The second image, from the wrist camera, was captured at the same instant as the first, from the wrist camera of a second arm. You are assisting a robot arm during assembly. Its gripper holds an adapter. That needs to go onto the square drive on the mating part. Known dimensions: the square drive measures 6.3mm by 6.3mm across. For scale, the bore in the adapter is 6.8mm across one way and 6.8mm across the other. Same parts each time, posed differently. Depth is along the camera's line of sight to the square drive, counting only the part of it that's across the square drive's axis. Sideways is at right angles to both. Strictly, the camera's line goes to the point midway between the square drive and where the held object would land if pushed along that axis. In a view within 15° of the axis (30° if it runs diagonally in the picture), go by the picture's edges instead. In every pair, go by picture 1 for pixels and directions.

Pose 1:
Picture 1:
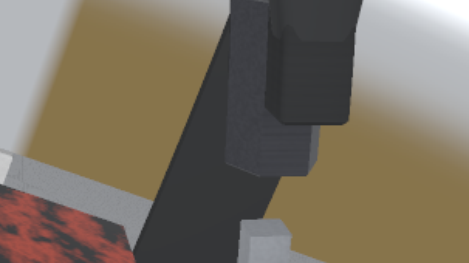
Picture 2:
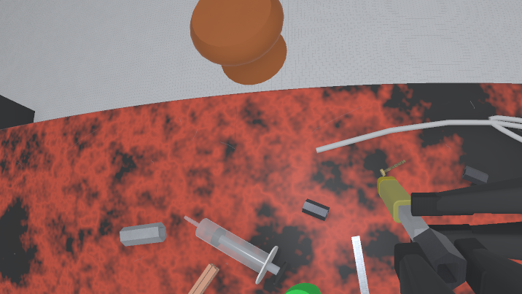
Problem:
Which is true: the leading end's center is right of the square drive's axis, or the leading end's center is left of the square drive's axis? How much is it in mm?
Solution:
0 mm

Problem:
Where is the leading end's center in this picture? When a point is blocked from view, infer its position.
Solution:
(271, 162)

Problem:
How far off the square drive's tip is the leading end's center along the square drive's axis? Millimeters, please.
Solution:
10 mm

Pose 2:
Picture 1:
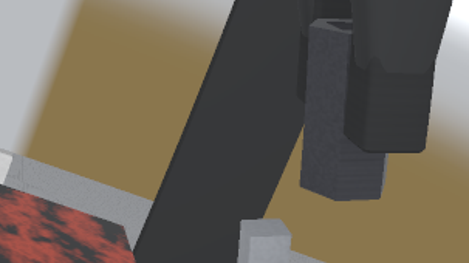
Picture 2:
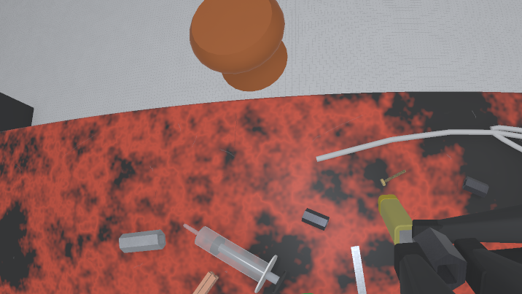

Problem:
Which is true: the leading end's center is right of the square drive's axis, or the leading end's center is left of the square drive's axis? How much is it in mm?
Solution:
11 mm right

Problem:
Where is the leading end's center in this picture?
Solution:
(343, 186)

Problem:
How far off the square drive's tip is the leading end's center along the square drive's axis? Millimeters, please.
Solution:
6 mm
